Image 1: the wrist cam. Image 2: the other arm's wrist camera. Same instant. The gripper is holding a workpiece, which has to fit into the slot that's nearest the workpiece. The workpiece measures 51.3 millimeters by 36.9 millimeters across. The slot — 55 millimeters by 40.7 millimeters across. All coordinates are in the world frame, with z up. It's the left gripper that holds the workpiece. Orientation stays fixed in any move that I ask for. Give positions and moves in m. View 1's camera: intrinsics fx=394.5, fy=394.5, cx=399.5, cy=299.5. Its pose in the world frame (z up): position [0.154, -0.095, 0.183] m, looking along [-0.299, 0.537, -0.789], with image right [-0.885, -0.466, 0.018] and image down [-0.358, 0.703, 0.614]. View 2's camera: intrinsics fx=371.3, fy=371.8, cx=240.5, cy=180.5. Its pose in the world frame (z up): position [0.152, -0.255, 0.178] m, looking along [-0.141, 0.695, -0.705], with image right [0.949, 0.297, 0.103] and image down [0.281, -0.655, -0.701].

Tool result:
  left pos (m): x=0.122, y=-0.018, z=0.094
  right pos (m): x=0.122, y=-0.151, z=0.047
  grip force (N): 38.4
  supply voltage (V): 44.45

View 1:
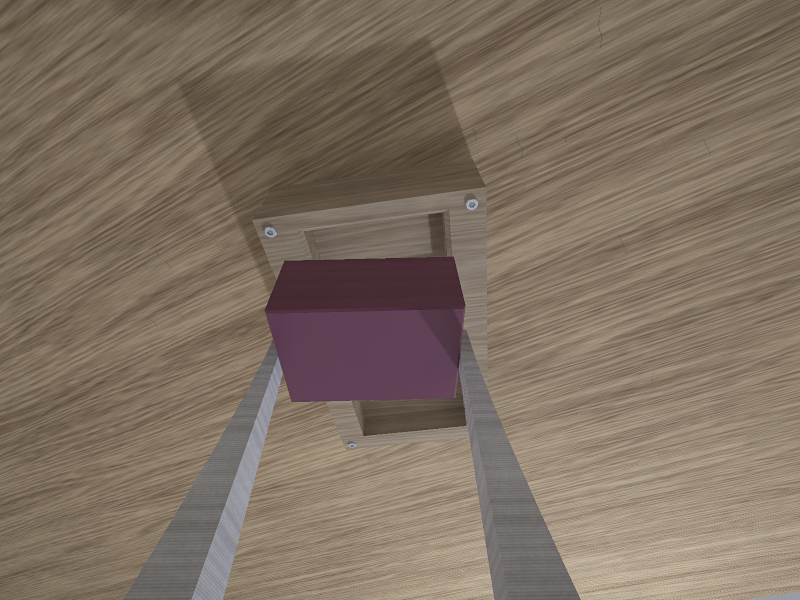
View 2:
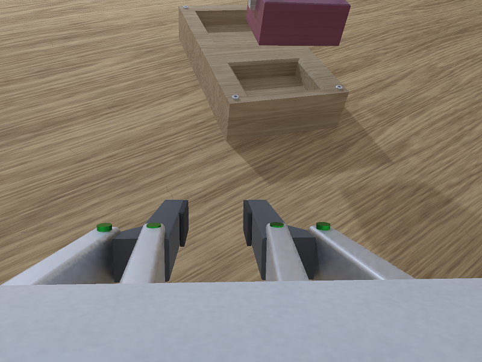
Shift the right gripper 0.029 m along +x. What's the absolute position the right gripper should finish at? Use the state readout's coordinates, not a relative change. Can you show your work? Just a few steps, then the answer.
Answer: Now at x=0.122, y=-0.151, z=0.047
Move by x=0.029, y=0.000, z=0.000
x: 0.122 + 0.029 = 0.151
y: -0.151 + 0.000 = -0.151
z: 0.047 + 0.000 = 0.047
=> x=0.151, y=-0.151, z=0.047

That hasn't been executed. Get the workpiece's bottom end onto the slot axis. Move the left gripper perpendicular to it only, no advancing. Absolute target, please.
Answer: x=0.116, y=-0.012, z=0.094
